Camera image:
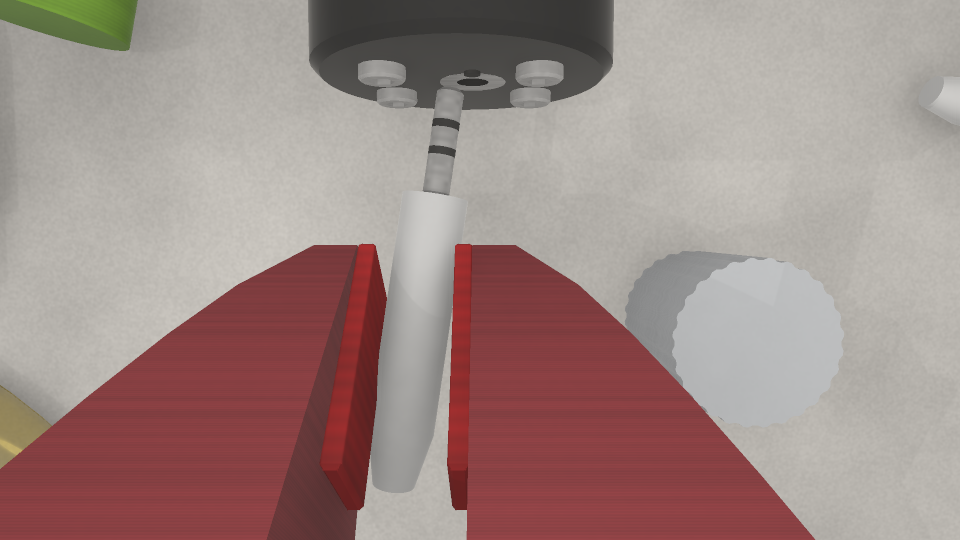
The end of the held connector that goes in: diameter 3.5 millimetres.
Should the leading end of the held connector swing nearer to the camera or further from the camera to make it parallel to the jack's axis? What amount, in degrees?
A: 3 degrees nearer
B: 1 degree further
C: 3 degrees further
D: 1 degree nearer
A
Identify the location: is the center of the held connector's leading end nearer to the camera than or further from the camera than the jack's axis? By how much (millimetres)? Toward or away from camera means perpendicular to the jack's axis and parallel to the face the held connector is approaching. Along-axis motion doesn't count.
Further, 0.1 mm
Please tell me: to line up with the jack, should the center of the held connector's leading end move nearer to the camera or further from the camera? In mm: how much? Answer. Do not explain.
Nearer, 0.1 mm
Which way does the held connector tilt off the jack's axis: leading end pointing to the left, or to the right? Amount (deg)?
Right, 8 degrees
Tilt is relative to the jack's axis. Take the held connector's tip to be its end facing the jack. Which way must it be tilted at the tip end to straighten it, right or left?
left
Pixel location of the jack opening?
(472, 82)
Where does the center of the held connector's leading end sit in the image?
(451, 89)
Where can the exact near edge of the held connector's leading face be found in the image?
(450, 86)
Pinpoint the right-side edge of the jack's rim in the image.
(488, 82)
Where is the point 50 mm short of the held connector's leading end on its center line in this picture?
(395, 470)
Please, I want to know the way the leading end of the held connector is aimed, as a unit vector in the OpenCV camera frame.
[0.15, -0.99, -0.01]
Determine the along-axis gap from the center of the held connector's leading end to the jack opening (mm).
0.9 mm
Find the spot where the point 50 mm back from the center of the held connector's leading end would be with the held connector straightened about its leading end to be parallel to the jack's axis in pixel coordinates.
(452, 465)
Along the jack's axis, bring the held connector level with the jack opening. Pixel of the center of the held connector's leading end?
(451, 82)
